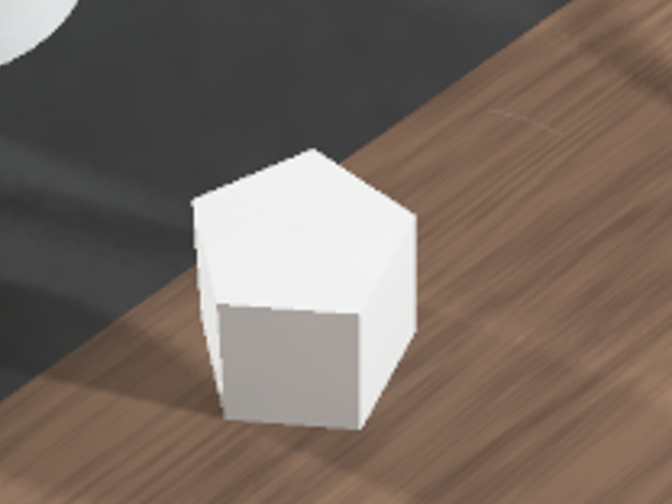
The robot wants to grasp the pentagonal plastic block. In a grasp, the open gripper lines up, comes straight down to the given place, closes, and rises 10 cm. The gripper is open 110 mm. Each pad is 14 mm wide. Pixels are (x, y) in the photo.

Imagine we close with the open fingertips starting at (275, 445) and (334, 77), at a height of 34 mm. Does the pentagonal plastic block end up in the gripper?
Yes.
